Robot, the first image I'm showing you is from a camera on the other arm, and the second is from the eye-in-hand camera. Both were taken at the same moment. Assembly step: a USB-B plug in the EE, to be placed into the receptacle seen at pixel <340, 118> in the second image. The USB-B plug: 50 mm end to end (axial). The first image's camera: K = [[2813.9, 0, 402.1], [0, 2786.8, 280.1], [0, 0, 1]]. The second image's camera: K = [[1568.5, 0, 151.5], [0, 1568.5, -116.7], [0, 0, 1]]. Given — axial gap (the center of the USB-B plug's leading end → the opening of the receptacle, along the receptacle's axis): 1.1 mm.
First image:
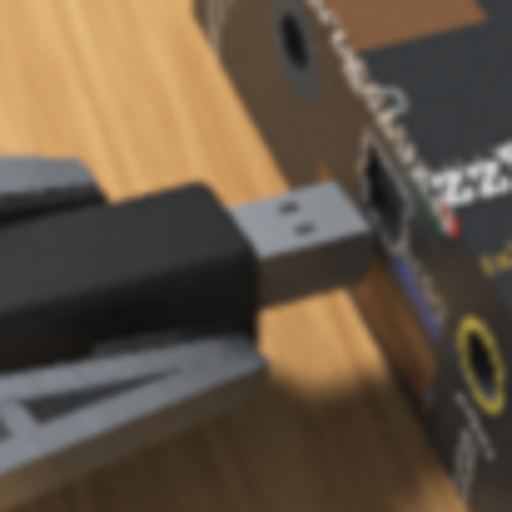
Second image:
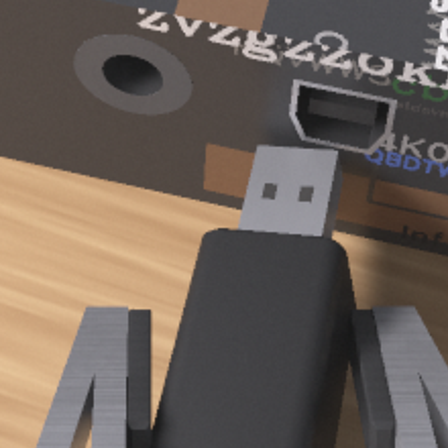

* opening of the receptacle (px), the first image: [384, 196]
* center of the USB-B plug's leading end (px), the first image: [353, 236]
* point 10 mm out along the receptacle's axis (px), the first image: [280, 224]
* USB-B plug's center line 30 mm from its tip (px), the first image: [42, 316]
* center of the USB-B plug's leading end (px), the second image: [302, 170]
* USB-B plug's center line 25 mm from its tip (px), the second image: [255, 394]
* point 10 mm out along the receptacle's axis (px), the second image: [322, 204]
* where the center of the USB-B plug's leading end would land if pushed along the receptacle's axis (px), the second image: [304, 161]
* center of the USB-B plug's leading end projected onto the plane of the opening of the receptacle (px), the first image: [364, 233]

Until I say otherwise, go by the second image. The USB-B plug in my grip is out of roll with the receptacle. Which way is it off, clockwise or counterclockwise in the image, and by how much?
Counterclockwise, by 12°.

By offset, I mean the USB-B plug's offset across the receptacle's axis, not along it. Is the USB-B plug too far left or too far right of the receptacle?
left

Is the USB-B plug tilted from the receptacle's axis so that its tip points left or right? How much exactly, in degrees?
left, 1°

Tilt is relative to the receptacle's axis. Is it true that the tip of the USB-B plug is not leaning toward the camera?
Yes

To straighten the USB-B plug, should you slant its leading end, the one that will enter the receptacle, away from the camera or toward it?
toward

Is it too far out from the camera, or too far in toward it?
Too far out from the camera, 8.1 mm.

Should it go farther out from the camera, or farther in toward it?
Farther in toward the camera, 8.1 mm.
